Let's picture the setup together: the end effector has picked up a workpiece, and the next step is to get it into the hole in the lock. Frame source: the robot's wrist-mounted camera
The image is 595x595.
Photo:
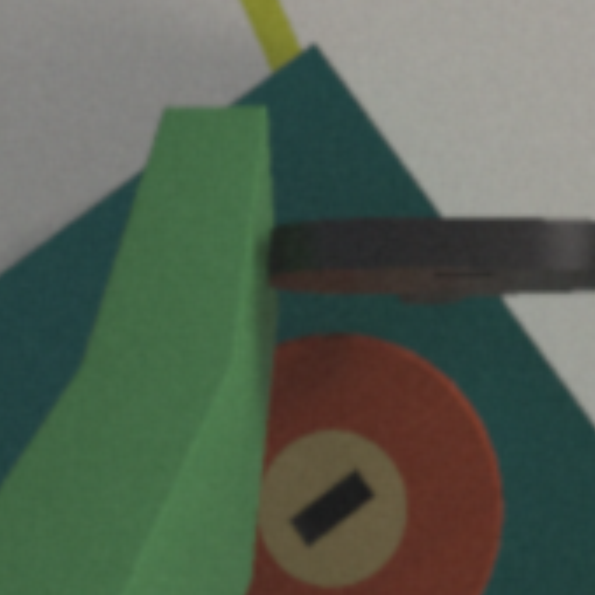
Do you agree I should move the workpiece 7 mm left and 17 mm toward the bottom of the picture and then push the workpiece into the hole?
Not yet. Swing the workpiece's back end 7° left and 3° toward the bottom of the picture, pivoting on its leading end. Turn it 37° counterclockwise, as seen from its back end. Then make that move, and guide it straight in.
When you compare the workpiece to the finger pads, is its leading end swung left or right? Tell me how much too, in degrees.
5° left
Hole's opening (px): (332, 508)
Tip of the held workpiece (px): (415, 291)
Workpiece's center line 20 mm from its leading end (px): (436, 273)
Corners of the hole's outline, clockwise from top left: (287, 519), (356, 467), (376, 496), (307, 548)
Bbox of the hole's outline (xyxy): [287, 467, 376, 548]
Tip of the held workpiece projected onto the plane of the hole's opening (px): (417, 292)
